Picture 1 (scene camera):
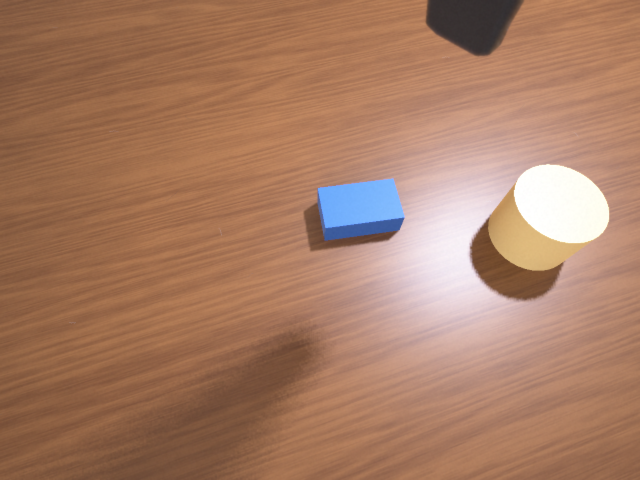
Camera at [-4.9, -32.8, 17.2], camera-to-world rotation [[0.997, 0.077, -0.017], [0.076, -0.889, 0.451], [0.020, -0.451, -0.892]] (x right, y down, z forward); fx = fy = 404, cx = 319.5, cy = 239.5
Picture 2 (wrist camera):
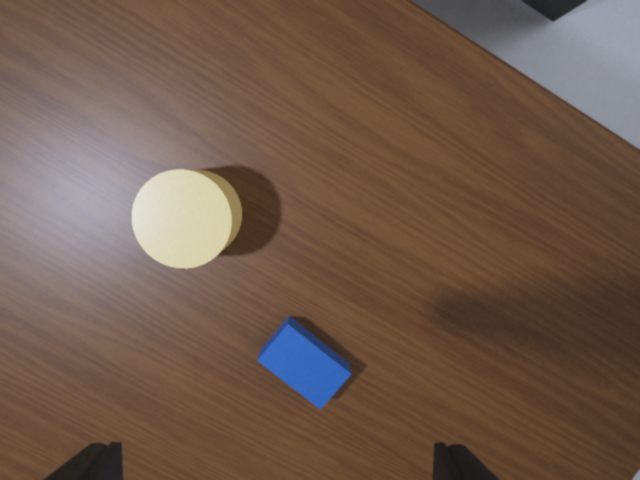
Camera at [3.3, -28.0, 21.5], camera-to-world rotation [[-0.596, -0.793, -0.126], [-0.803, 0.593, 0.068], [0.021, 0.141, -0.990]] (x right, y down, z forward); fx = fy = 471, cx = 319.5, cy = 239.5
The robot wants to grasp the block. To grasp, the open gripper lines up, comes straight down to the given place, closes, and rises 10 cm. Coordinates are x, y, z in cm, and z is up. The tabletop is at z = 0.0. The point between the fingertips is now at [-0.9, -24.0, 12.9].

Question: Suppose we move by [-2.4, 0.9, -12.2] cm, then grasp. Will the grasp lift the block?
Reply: Yes
